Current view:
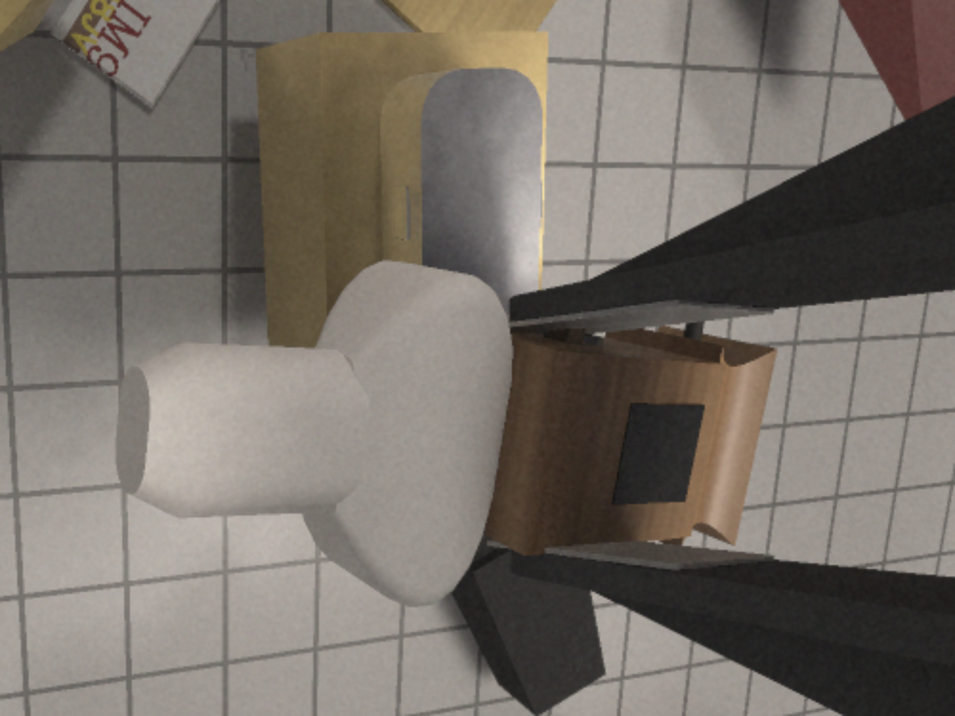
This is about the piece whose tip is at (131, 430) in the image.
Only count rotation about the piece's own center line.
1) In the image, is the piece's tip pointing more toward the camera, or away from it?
toward
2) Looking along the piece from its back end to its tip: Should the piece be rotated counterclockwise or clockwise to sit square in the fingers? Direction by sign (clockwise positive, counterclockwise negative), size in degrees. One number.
14
